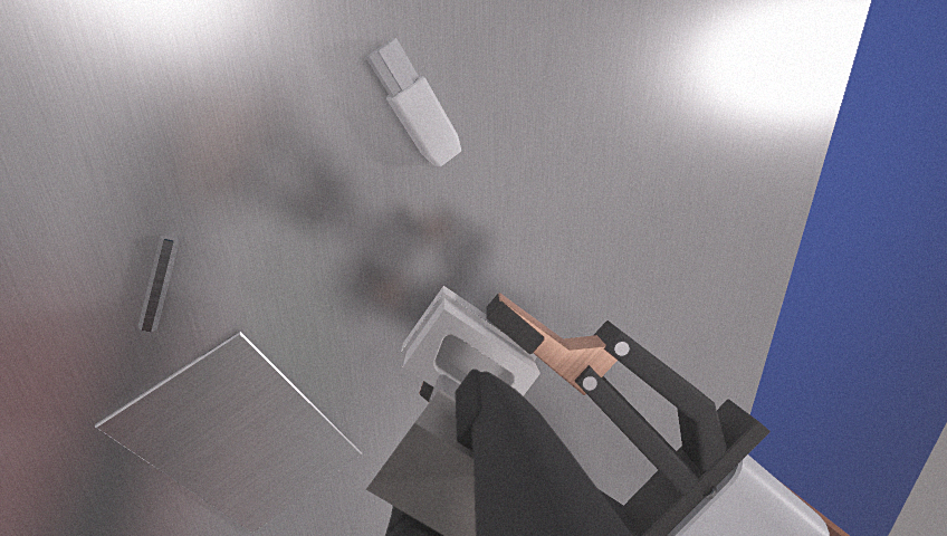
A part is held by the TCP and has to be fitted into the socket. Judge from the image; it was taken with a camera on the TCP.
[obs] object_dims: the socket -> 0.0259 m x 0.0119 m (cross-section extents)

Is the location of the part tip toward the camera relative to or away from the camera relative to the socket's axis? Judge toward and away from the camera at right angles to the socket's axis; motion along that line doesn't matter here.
away

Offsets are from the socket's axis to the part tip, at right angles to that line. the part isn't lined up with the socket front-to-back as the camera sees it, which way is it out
back, away from the camera

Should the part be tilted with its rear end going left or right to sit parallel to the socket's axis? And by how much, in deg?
0.0°

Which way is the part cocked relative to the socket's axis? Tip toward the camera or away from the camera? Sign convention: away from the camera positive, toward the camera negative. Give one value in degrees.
0.0
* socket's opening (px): [472, 370]
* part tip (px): [466, 406]
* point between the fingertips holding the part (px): [460, 434]
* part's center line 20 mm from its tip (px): [470, 448]
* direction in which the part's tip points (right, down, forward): [-0.05, -0.17, 0.98]
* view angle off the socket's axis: 22.6°
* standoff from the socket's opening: 17.5 mm
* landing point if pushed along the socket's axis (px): [464, 380]
